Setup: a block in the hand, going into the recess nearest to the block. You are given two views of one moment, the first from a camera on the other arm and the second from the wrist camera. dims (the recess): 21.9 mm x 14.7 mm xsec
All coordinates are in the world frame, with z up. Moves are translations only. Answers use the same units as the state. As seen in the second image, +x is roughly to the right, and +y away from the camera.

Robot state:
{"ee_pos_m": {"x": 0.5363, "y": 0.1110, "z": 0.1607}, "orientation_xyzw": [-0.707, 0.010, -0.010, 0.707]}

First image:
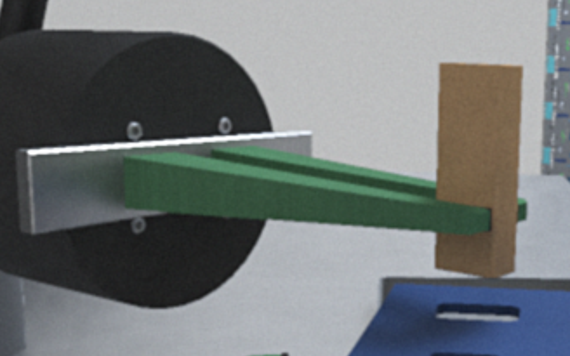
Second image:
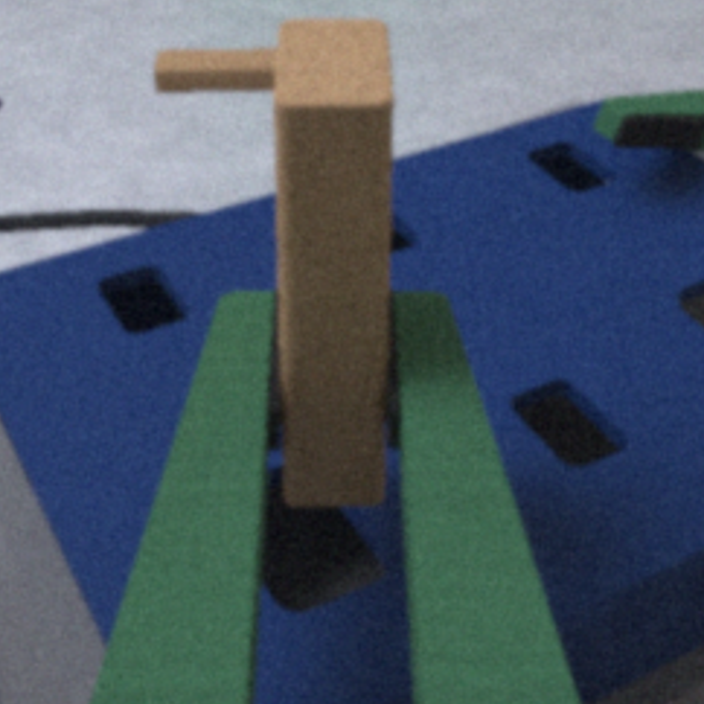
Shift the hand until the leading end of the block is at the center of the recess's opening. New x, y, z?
{"x": 0.5322, "y": 0.1099, "z": 0.1488}
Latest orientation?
[-0.707, 0.010, -0.010, 0.707]
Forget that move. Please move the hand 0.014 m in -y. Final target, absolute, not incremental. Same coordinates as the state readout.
{"x": 0.5363, "y": 0.0970, "z": 0.1607}
